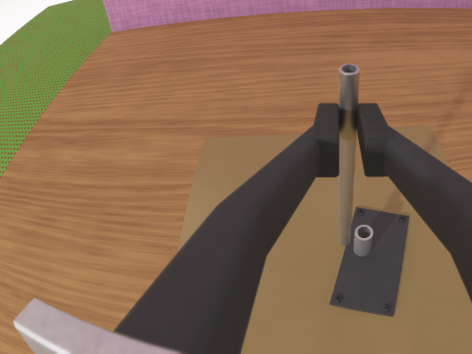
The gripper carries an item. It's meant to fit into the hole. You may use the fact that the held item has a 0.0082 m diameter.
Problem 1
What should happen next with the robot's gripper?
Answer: Move the item 0.013 m right and 0.014 m farther from the camera. Then push it straight in.
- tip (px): [344, 240]
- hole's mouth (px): [364, 232]
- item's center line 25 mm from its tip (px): [344, 222]
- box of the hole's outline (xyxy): [357, 226, 370, 238]
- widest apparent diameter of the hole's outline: 13 px
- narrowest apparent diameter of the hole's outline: 11 px
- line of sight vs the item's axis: 28°
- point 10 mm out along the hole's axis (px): [364, 225]
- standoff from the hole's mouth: 0.011 m
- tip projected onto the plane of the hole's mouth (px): [343, 247]
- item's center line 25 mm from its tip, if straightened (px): [344, 222]
